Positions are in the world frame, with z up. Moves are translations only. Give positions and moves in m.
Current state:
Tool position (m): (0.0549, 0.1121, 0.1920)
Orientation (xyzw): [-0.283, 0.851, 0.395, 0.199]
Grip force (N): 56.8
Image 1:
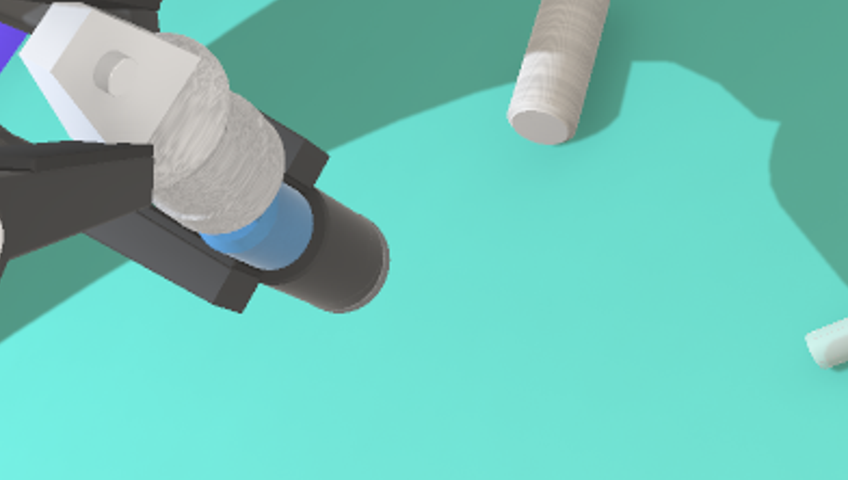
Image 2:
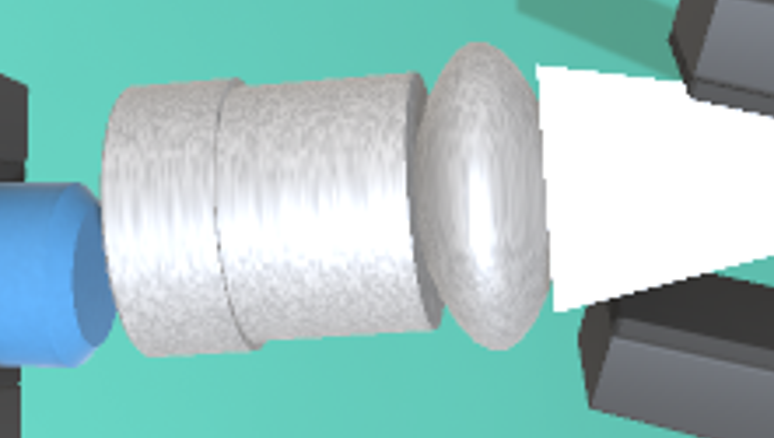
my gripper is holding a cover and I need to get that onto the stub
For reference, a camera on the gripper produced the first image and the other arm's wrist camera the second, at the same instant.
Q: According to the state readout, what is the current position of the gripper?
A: (0.0549, 0.1121, 0.1920)
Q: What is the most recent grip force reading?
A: 56.8 N
